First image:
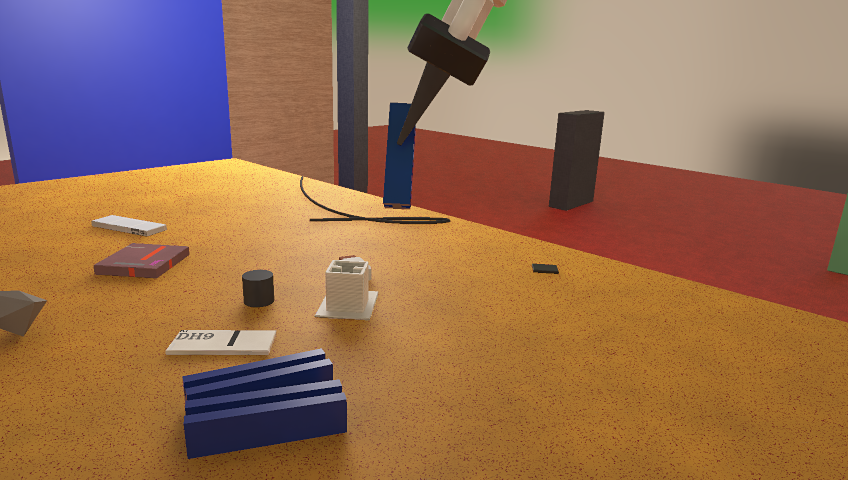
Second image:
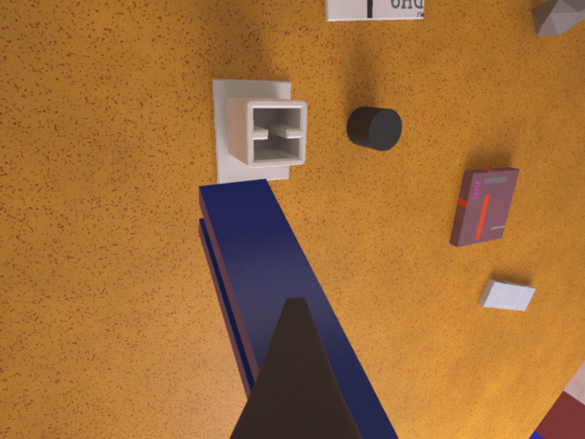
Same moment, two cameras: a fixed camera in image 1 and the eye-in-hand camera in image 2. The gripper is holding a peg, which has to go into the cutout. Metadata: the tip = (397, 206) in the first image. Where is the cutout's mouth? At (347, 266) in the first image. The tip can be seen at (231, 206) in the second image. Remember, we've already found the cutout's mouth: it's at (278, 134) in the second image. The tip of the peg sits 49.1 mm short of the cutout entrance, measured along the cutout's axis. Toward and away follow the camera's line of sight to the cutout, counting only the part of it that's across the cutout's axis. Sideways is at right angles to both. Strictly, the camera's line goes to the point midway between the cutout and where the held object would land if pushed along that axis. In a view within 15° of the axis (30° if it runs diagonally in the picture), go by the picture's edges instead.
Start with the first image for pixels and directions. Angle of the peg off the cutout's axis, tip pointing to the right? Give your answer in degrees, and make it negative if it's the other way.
-3.7
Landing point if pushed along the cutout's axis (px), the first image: (395, 262)
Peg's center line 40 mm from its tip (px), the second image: (270, 307)
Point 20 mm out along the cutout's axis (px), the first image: (347, 243)
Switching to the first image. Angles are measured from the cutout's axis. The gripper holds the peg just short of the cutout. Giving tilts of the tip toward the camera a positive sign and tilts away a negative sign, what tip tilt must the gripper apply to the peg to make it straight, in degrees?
-26.2°
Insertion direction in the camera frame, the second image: [-0.44, -0.32, 0.84]
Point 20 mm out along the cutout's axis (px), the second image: (296, 140)
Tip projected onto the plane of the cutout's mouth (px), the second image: (200, 174)
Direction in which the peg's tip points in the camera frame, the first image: [-0.06, 0.99, -0.14]
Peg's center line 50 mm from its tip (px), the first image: (400, 147)
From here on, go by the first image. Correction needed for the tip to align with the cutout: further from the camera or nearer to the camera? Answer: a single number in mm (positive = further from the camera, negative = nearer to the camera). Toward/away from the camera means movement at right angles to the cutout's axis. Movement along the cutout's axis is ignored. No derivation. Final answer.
-11.6
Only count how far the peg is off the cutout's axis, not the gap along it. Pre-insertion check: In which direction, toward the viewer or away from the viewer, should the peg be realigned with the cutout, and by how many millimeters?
Toward the viewer, 11.6 mm
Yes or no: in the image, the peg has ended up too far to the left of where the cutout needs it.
No
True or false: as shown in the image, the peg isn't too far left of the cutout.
True
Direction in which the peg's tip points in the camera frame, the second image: [-0.38, -0.70, 0.60]
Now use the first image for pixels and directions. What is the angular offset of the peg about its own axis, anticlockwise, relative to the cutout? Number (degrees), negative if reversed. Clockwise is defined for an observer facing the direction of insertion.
1.9
